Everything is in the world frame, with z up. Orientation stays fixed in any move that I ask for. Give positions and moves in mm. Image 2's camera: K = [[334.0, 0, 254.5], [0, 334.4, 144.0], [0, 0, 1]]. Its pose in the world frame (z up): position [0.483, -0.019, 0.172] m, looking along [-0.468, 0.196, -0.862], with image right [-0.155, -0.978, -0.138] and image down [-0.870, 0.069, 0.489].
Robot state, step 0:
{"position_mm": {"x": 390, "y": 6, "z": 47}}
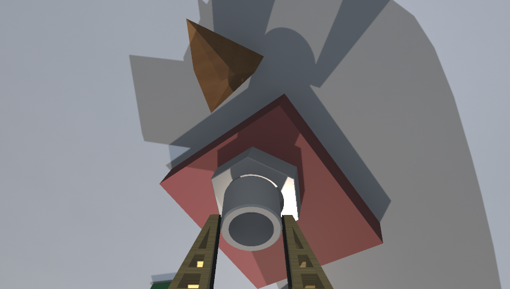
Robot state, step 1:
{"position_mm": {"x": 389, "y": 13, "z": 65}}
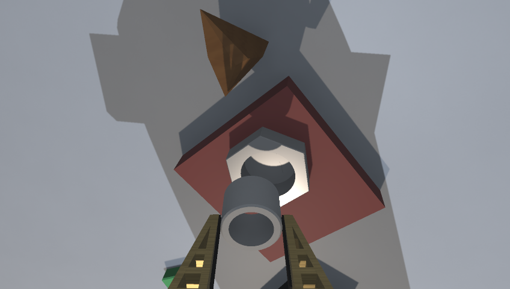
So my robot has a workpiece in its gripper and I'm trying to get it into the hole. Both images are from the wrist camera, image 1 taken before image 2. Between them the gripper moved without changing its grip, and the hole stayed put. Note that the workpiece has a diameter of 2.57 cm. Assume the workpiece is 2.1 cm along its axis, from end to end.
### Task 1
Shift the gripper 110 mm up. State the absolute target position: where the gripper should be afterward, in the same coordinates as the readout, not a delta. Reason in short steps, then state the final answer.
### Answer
Now at {"x": 389, "y": 13, "z": 65}
Move by {"x": 0, "y": 0, "z": 110}
x: 389 + 0 = 389
y: 13 + 0 = 13
z: 65 + 110 = 175
Final answer: {"x": 389, "y": 13, "z": 175}
